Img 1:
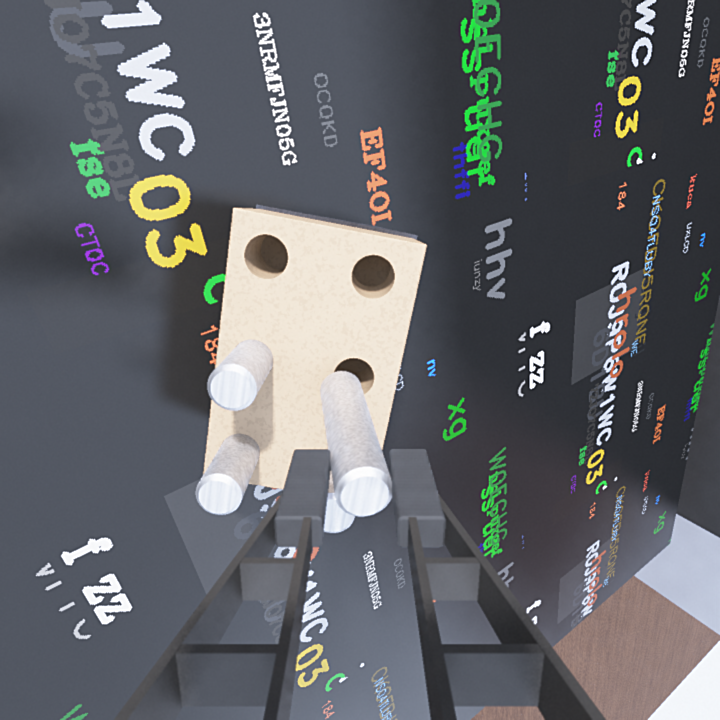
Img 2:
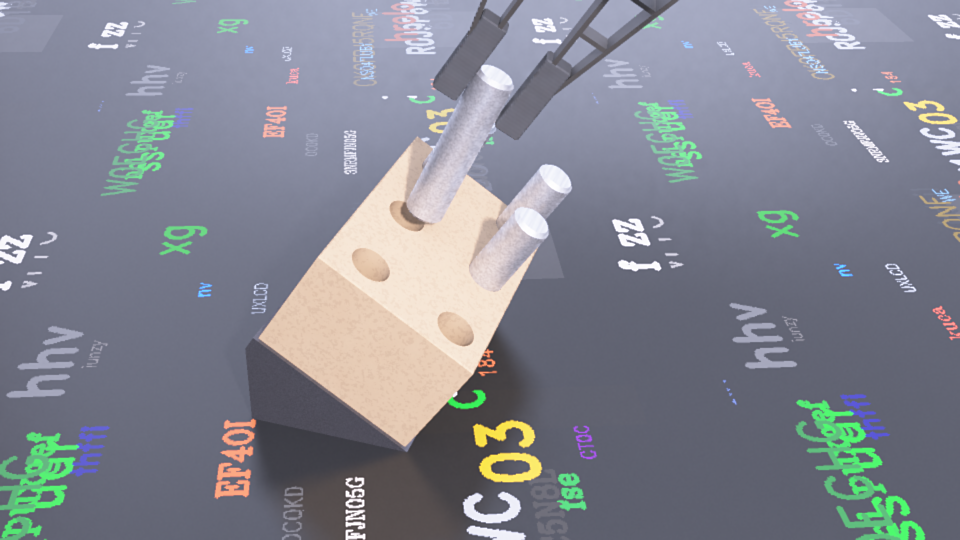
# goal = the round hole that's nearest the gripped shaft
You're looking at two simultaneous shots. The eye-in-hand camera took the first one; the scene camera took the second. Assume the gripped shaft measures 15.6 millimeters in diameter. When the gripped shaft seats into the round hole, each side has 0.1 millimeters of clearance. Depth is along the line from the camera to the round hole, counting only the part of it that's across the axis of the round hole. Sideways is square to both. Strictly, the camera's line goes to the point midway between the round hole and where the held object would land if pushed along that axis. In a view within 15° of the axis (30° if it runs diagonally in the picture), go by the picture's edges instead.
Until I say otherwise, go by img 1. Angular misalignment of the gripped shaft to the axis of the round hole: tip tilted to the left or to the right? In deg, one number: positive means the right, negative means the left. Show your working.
Tip at [340, 388]
50 mm back along its center line: [357, 462]
If it were straight, that would be at [333, 446]
The difference has a component of 24.8 px to the right
At about 3.5 px/mm, that's 24.8 / 3.5 = 7.1 mm
Its back end leans asin(7.1 / 50) = 8° that way, so its tip points to the left
So: -8
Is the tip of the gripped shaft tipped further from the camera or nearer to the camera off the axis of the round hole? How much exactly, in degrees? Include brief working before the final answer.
Tip at [340, 388]
50 mm back along its center line: [357, 462]
If it were straight, that would be at [333, 446]
The difference has a component of 15.5 px further from the camera
At about 3.18 px/mm, that's 15.5 / 3.18 = 4.9 mm
Its back end leans asin(4.9 / 50) = 6° that way, so its tip points nearer to the camera
So: Nearer, 6°
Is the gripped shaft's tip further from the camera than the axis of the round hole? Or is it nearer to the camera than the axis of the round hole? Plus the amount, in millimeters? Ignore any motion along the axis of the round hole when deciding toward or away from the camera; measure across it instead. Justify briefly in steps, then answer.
Img 1: tip at [340, 388], round hole at [353, 377]
Img 2: tip at [422, 213], round hole at [407, 215]
Let g be the gap along the axis, d the offset away from img 1's camera, and s the offset to the right in img 1
s ≈ -4.7 mm
In img 1 it looks 4.3 mm out along the axis: 0.31 g + 0.95 d + 0.04 s = 4.3
In img 2 it looks 4.7 mm out along the axis: 0.82 g + 0.56 d - 0.07 s = 4.7
Solving: g = 2.7 mm, d = 3.8 mm
So: Further, 3.8 mm
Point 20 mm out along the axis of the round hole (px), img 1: [353, 395]
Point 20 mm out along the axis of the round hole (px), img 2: [433, 181]
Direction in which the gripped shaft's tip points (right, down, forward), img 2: [-0.44, 0.75, 0.50]
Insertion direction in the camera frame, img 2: [-0.54, 0.62, 0.56]
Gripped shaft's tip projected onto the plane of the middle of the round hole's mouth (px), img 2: [419, 217]
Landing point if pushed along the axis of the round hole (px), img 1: [340, 386]
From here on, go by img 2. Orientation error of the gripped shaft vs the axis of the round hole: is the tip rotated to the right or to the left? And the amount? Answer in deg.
Right, 9°
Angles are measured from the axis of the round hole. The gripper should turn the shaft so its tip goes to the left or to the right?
So the tip goes to the left.
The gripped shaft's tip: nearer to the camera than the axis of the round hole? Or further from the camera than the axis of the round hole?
Further
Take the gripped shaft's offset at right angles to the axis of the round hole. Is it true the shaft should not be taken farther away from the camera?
Yes
